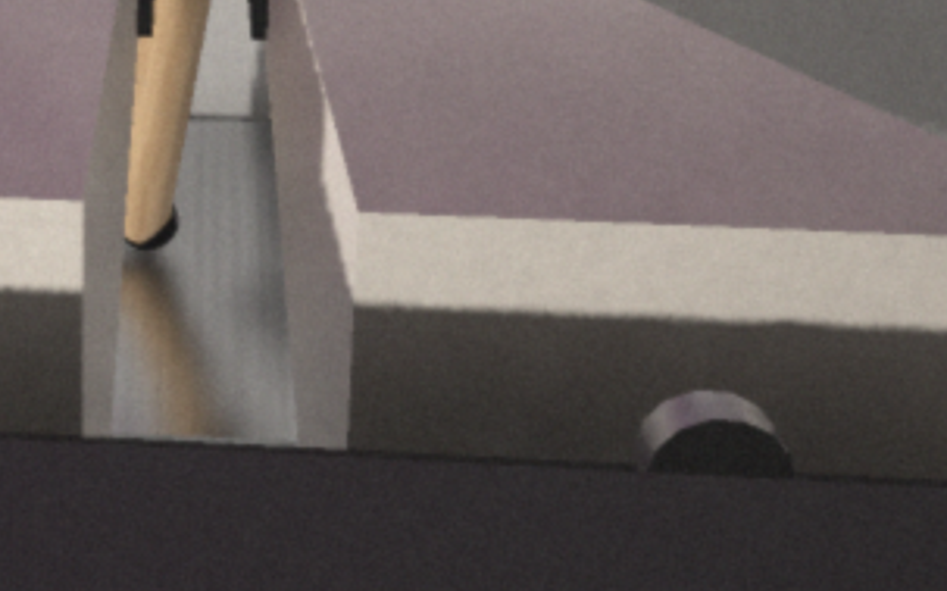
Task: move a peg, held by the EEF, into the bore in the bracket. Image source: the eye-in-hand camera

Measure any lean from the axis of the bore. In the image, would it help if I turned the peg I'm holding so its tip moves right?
Yes

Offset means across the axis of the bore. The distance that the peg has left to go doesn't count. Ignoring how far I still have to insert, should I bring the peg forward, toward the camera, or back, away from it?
I should bring it back.

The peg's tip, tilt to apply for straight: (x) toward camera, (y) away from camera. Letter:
y

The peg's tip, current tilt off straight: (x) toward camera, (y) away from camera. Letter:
x

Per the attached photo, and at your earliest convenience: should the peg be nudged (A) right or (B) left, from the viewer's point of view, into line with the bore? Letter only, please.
A

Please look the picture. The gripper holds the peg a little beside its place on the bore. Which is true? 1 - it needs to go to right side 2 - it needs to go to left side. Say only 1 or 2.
1

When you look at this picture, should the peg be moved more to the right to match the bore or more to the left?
right
